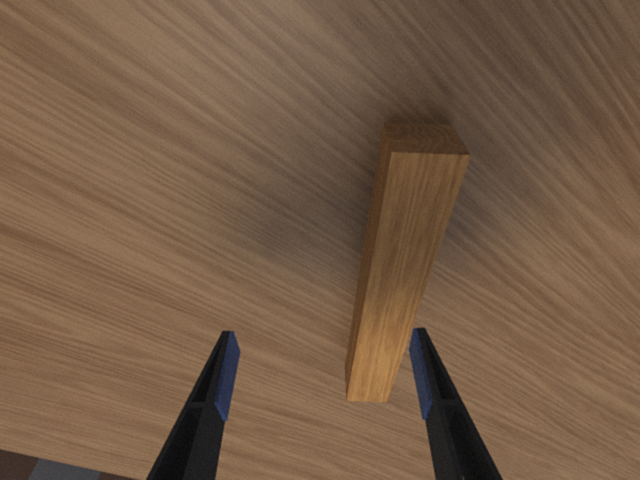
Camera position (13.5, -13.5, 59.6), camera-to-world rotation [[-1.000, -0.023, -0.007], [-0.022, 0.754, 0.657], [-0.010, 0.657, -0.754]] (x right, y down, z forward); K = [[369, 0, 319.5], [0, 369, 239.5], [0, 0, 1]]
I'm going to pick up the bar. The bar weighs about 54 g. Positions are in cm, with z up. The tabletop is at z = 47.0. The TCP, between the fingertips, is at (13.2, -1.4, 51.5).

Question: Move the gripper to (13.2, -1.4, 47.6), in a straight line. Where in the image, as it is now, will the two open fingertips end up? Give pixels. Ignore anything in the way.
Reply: (252, 267) and (395, 264)

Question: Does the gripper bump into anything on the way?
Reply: Yes

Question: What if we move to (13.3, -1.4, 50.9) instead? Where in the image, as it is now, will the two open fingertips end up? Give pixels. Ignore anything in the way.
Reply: (237, 326) and (404, 323)

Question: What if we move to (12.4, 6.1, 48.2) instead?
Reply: (277, 366) and (390, 364)

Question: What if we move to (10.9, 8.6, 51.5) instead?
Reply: (300, 444) and (418, 443)

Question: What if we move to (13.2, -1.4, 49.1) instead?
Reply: (247, 292) and (400, 289)

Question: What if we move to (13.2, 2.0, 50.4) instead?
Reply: (250, 363) and (392, 361)

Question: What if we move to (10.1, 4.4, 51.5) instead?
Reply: (316, 411) and (452, 409)
